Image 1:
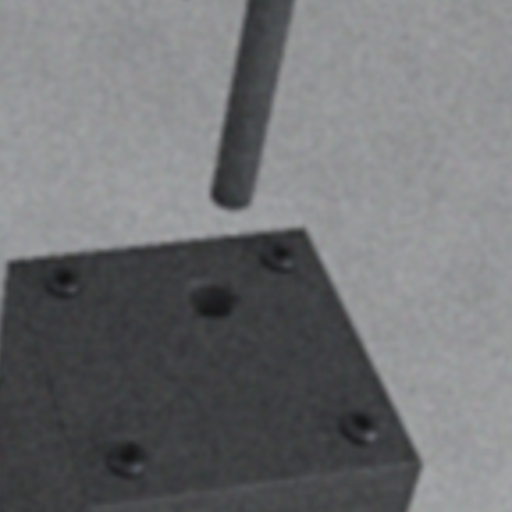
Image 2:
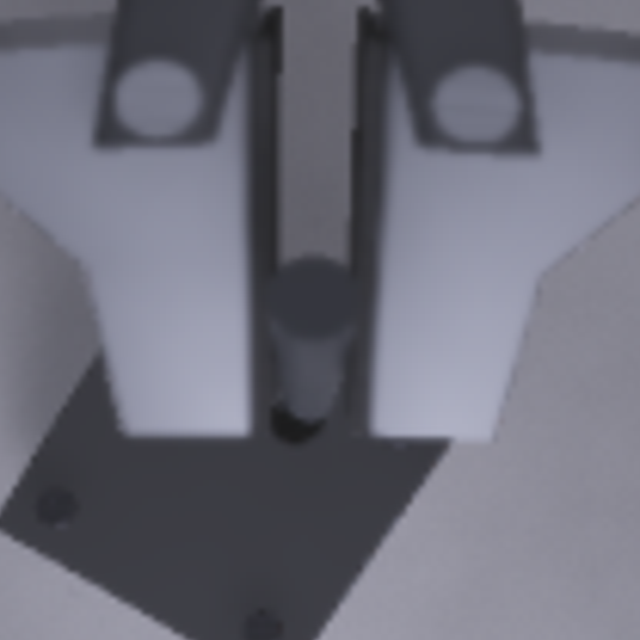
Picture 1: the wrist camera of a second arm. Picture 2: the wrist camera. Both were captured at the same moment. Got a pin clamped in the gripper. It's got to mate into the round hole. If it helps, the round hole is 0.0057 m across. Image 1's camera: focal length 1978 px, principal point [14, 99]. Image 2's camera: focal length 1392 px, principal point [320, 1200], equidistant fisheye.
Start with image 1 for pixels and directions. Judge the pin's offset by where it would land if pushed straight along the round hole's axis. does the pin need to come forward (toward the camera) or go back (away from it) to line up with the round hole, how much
forward, 1.8 mm
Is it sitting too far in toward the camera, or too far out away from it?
Too far out away from it
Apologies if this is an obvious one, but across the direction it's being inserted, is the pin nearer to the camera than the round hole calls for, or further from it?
further
